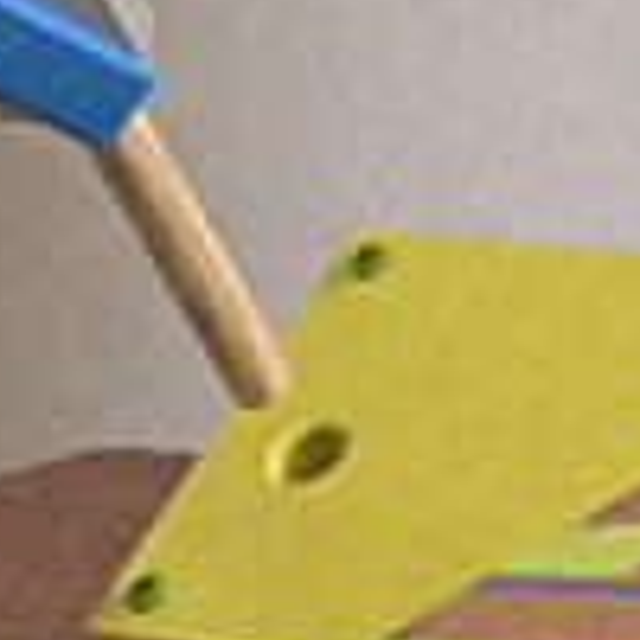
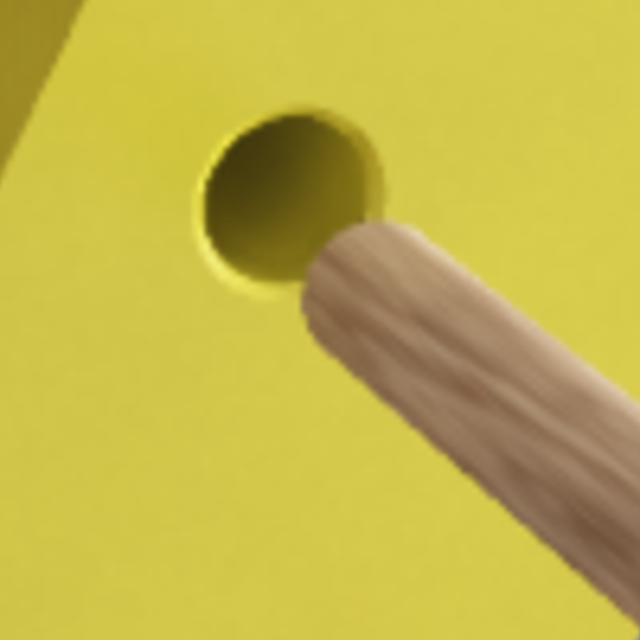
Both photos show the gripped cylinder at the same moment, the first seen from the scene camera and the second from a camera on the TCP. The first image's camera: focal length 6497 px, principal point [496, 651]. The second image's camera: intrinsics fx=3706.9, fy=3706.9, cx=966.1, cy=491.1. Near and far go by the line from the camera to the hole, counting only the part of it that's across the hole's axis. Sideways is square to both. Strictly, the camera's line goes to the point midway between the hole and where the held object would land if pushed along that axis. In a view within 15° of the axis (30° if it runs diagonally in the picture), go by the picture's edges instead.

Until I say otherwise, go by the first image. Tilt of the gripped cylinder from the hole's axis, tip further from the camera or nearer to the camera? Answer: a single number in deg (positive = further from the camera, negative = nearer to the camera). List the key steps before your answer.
Tip at [263, 385]
30 mm back along its center line: [144, 183]
If it were straight, that would be at [144, 183]
The difference has a component of 0.0 px nearer to the camera
At about 5.52 px/mm, that's 0.0 / 5.52 = 0.0 mm
Its tail end leans asin(0.0 / 30) = 0° that way
Answer: 0
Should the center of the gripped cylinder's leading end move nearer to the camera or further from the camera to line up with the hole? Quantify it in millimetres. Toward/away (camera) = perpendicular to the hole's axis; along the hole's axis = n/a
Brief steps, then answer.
The first image: tip at [263, 385], hole at [309, 451]
The second image: tip at [372, 292], hole at [291, 204]
Let g be the gap along the axis, d the offset away from the first image's camera, and s the offset to the right in the first image
s ≈ -0.7 mm
In the first image it looks 8.5 mm out along the axis: 0.8 g + 0.61 d = 8.5
In the second image it looks 5.2 mm out along the axis: 0.48 g - 0.8 d + 0.35 s = 5.2
Solving: g = 10.9 mm, d = -0.3 mm
Answer: further, 0.3 mm
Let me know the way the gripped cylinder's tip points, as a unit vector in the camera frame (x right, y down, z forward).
[0.38, 0.67, 0.64]
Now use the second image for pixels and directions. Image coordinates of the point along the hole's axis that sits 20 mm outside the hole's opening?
[467, 348]
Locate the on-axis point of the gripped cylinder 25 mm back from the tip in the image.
[621, 498]
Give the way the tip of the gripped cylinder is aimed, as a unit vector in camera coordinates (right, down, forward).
[-0.52, -0.37, 0.77]
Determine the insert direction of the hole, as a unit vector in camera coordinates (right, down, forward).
[-0.52, -0.37, 0.77]
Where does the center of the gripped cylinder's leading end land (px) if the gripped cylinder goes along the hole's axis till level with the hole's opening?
[280, 216]
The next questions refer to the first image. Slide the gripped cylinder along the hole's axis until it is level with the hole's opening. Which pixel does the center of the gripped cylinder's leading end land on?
[304, 456]
